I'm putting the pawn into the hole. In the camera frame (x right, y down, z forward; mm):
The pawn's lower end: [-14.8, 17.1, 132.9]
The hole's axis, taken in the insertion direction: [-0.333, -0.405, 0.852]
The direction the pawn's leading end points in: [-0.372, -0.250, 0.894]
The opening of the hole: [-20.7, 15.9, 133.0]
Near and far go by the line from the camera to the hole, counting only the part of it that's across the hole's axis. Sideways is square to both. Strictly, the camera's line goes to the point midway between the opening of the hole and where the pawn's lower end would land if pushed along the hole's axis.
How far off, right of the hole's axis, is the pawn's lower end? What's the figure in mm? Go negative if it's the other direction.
4.8
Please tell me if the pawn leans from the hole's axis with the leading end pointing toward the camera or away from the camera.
away
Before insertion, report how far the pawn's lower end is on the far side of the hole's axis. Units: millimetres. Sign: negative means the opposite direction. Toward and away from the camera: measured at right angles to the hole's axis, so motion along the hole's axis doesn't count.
2.5
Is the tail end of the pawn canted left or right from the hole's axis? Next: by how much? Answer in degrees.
5.1° right
